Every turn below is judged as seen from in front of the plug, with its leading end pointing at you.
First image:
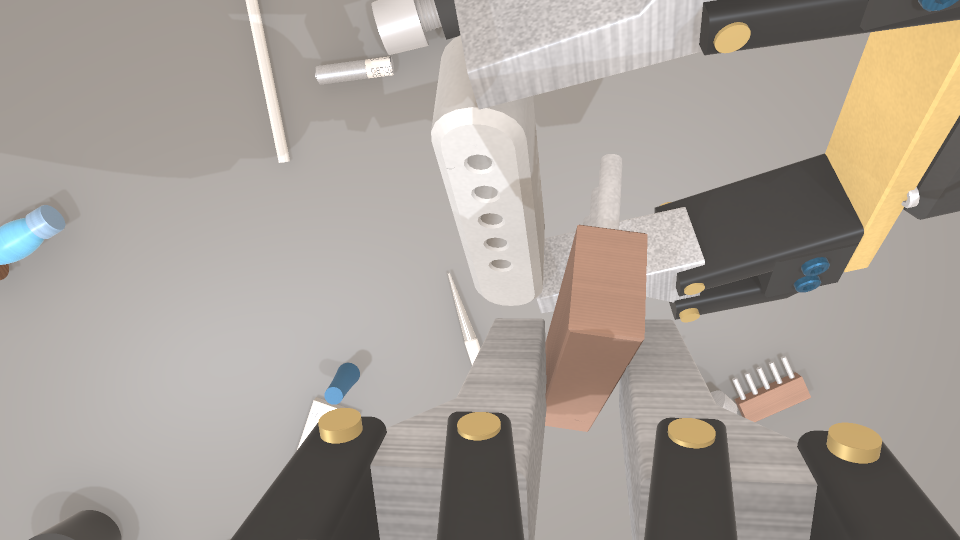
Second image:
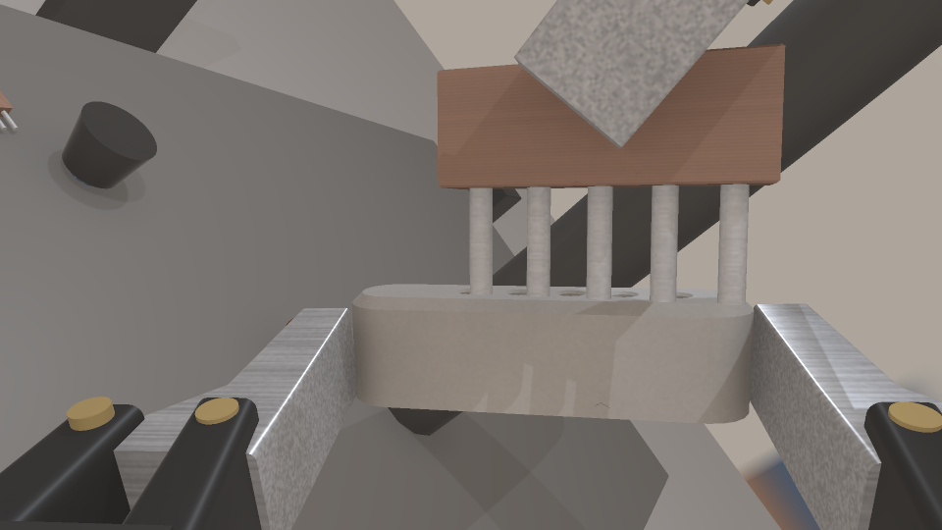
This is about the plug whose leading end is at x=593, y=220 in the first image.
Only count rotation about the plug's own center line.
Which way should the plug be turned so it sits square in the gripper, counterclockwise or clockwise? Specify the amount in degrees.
9° clockwise
